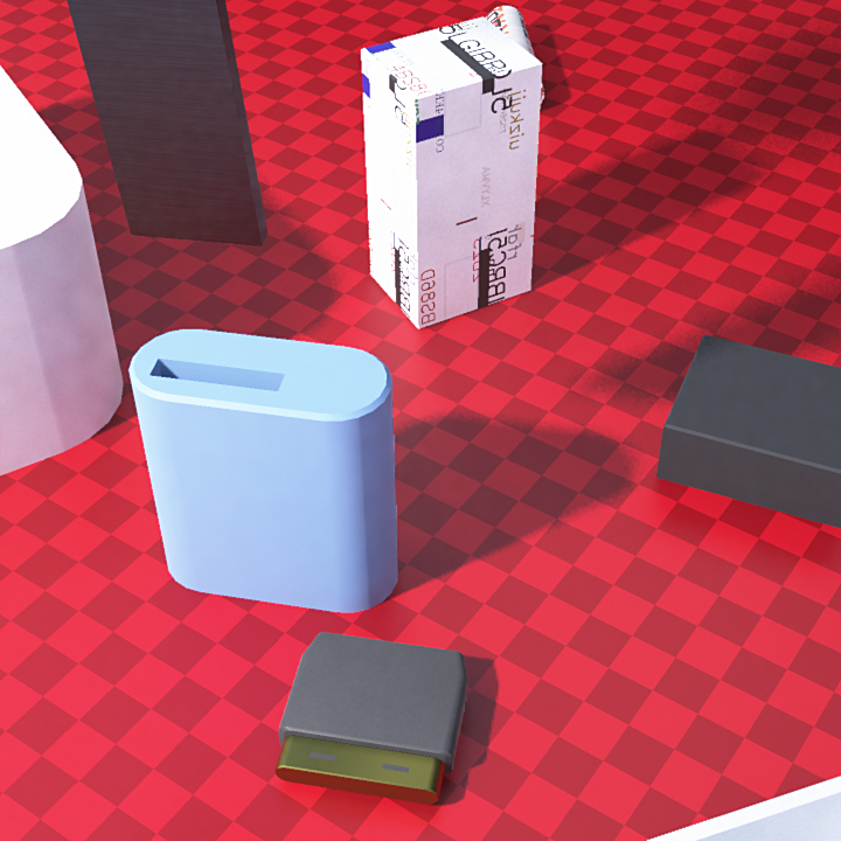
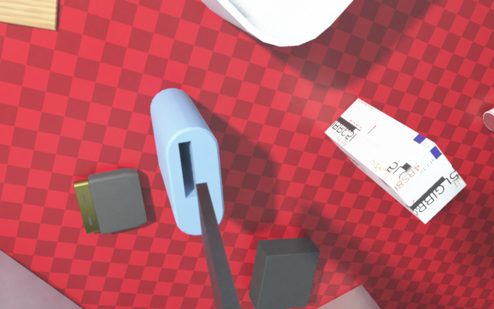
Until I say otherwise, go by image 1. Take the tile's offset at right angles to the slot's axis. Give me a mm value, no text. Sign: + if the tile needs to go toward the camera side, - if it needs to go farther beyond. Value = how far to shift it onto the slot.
-0.7
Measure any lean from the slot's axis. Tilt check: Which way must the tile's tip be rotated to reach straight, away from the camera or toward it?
The tip must be rotated 4° toward the camera.
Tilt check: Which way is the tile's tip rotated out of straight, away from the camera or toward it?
The tip is rotated 4° away from the camera.
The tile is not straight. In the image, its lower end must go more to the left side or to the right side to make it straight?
left
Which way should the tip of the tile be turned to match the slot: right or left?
Left
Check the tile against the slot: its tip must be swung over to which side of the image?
Left
